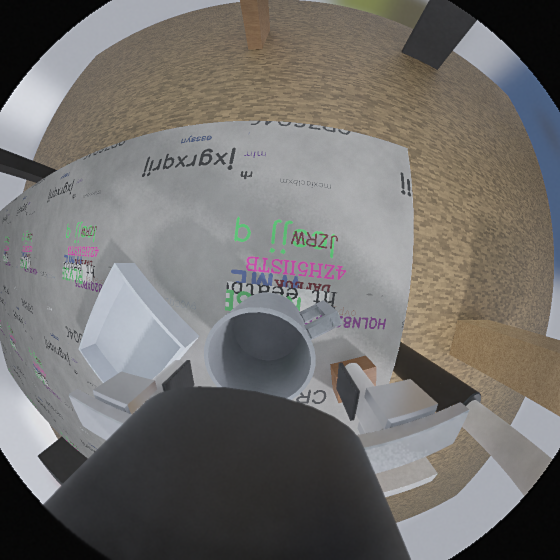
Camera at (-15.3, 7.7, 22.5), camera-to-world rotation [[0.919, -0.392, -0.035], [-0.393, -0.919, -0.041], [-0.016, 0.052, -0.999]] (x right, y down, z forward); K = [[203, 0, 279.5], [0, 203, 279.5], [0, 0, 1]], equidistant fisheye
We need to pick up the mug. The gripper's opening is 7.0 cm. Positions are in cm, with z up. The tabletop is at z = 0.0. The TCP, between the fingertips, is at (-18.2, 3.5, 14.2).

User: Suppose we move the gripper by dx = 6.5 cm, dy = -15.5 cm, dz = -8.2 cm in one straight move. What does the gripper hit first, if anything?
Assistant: Nothing

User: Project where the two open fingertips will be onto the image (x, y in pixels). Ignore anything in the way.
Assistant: (351, 424) and (405, 413)

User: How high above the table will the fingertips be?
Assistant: 5.9 cm
